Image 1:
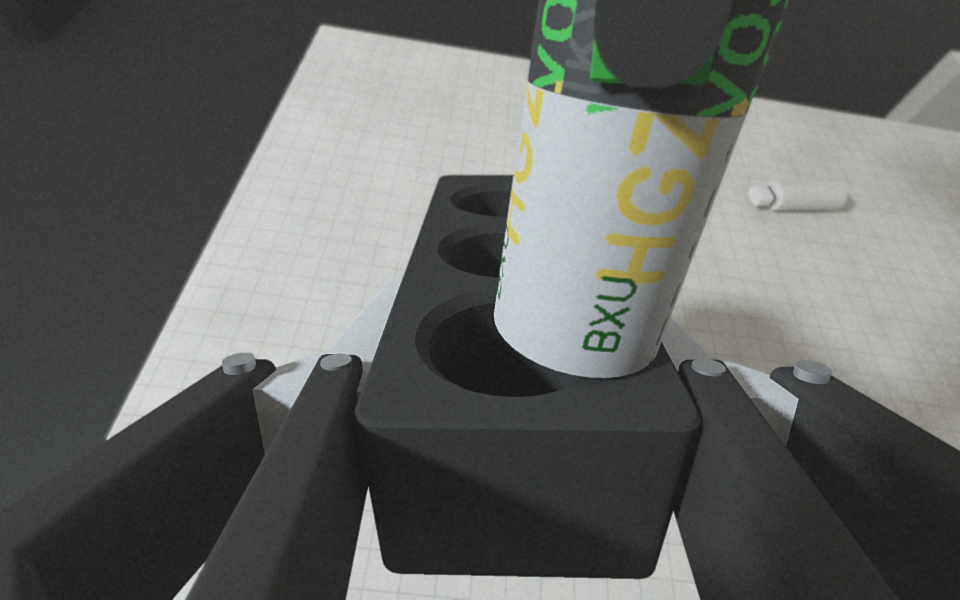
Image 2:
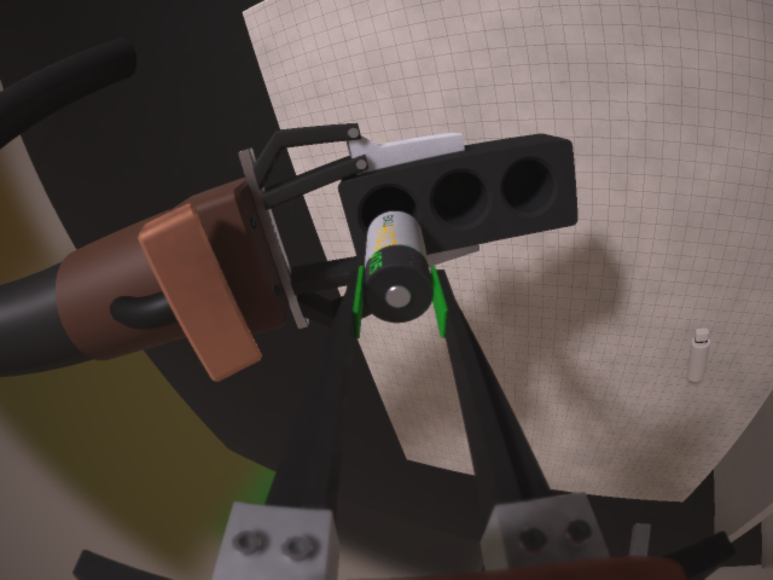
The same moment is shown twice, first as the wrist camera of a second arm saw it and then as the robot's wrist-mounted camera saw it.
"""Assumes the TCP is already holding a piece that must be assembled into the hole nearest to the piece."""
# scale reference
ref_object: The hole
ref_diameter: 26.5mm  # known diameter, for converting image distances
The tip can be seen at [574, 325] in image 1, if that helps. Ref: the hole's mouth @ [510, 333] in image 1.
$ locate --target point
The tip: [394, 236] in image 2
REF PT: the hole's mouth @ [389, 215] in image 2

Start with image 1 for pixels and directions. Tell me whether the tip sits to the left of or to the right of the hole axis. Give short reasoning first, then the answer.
Tip at [574, 325], hole at [510, 333]
Gap along the axis ≈ 1.5 mm
Pushed straight in, it lands at [573, 333]
Its miss has a component of 63.3 px to the right
Scale that way ≈ 6.25 px/mm
Offset = 63.3 / 6.25 = 10.1 mm
=> Right

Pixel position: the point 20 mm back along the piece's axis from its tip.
[604, 206]

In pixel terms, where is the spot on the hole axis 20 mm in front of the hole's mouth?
[513, 214]

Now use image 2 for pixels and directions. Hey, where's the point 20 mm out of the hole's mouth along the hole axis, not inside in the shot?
[390, 228]

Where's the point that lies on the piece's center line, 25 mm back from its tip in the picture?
[396, 261]

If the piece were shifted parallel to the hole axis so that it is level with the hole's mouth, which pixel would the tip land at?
[394, 235]
